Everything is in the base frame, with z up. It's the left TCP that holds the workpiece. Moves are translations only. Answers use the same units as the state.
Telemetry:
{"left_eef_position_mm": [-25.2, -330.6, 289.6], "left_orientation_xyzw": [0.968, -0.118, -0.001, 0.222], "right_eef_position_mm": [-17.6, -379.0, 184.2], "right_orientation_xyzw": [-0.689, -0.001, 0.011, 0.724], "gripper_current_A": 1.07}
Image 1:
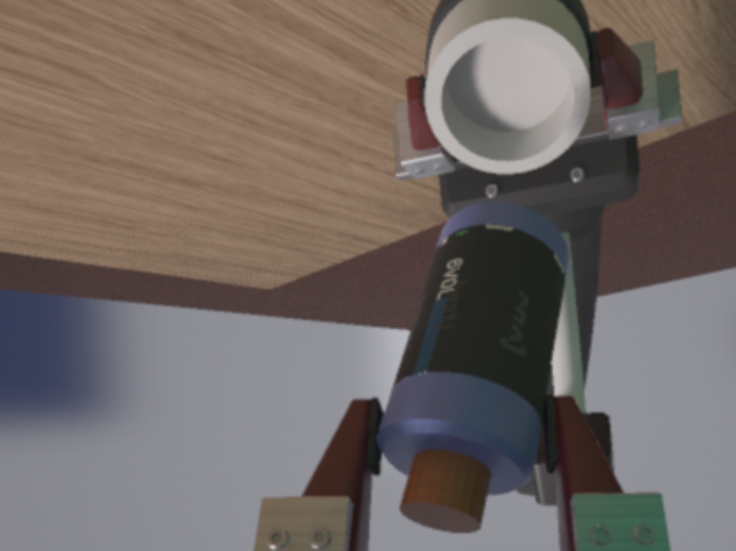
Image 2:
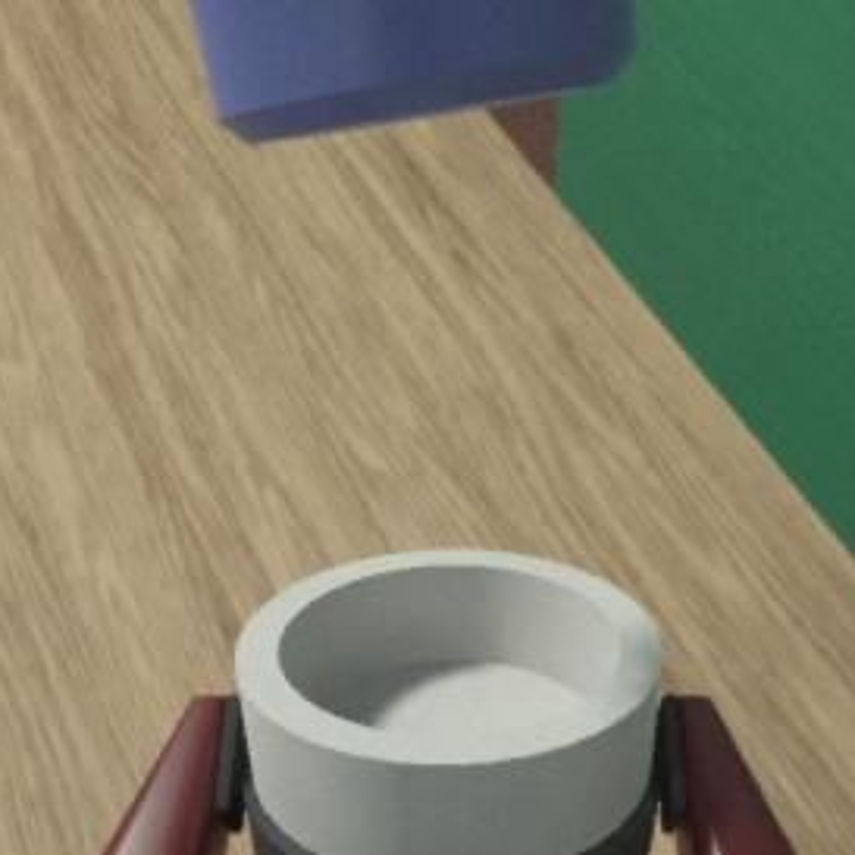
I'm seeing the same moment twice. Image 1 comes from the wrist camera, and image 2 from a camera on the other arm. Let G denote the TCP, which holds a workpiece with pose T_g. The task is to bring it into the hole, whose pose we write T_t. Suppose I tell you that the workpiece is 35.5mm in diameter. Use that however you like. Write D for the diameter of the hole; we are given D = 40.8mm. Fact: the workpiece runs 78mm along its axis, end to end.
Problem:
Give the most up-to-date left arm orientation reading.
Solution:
[0.968, -0.118, -0.001, 0.222]
